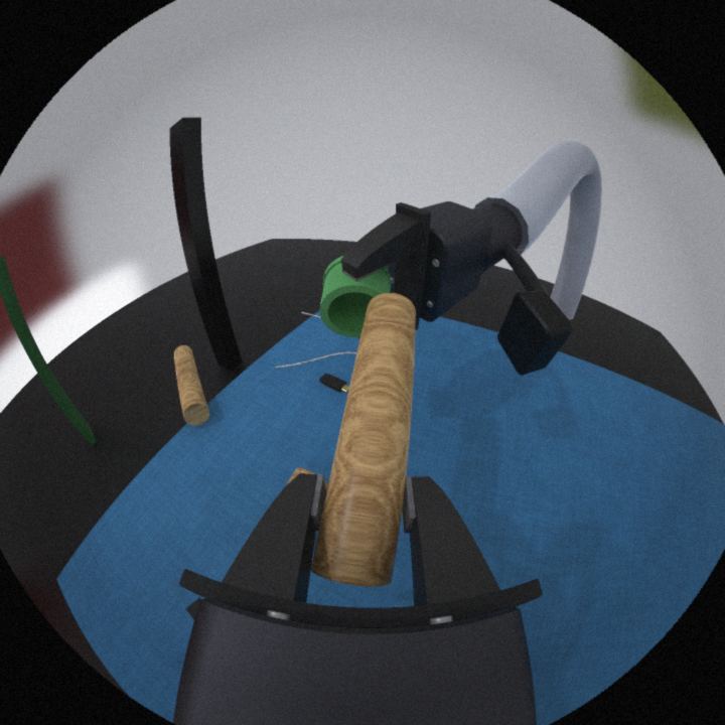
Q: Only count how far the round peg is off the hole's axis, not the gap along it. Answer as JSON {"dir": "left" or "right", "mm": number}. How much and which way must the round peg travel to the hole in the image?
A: {"dir": "left", "mm": 20.0}
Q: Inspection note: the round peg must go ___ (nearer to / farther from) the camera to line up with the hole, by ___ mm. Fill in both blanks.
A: Farther from, 2.7 mm
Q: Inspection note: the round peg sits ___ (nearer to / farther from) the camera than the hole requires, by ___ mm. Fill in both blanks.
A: Nearer to, 2.7 mm
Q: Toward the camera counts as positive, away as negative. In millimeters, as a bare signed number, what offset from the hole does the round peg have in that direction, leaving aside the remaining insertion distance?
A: 2.7
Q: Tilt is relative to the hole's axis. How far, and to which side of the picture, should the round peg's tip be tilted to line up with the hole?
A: 8° to the left
